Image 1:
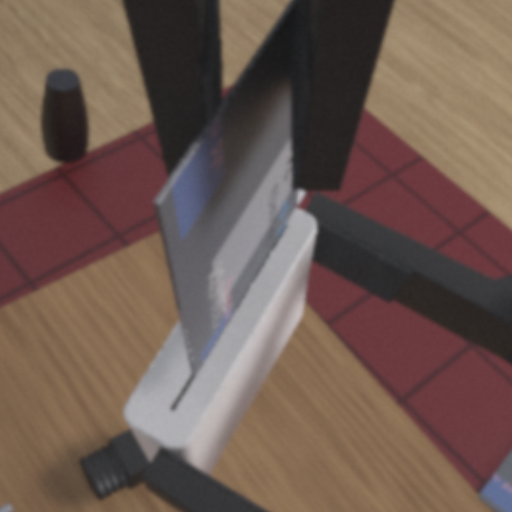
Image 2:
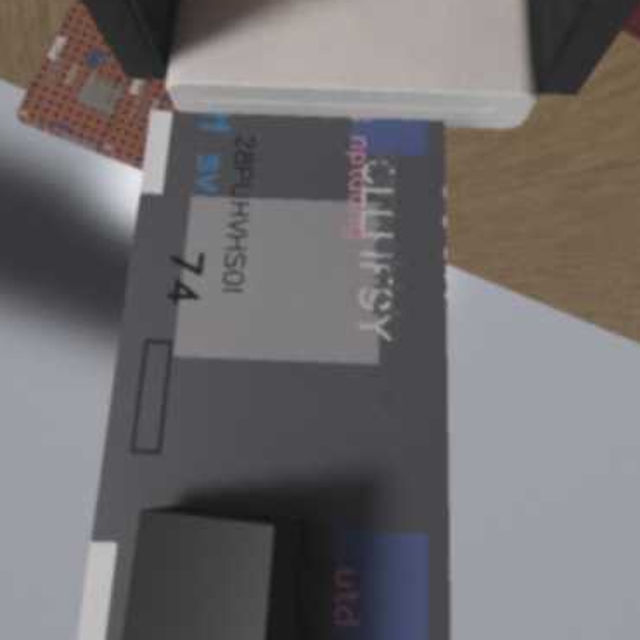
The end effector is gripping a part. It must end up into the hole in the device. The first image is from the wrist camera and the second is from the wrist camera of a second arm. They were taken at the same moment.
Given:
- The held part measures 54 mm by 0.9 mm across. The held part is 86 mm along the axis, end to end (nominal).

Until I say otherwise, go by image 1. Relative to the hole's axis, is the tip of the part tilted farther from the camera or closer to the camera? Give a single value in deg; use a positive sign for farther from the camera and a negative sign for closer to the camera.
0
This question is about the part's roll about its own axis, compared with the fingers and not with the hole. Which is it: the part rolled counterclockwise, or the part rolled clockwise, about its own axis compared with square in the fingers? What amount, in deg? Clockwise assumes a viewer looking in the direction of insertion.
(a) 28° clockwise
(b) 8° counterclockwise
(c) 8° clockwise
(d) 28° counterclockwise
a
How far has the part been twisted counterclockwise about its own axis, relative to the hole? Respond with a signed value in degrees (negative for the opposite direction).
1
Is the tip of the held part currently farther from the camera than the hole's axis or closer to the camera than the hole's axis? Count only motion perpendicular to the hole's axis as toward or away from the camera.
Farther
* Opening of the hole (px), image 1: [231, 312]
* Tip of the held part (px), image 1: [250, 279]
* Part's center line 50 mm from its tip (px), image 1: [251, 178]
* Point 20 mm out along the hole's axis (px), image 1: [229, 281]
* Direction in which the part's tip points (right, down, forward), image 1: [0.01, 0.42, 0.91]
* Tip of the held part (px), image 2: [297, 116]
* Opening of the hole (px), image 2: [345, 104]
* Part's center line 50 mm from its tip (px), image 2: [279, 405]
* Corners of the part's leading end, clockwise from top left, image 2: [158, 110], [437, 119], [436, 121], [159, 112]
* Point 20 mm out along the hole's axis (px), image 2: [341, 209]
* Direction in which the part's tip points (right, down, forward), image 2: [0.04, -0.93, 0.36]
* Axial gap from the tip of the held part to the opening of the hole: 2.8 mm
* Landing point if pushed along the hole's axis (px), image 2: [298, 102]
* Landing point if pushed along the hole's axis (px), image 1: [250, 284]
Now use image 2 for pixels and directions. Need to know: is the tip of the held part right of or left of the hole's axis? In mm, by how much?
Left, 8.7 mm
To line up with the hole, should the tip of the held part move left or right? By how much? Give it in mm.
Right, 8.7 mm
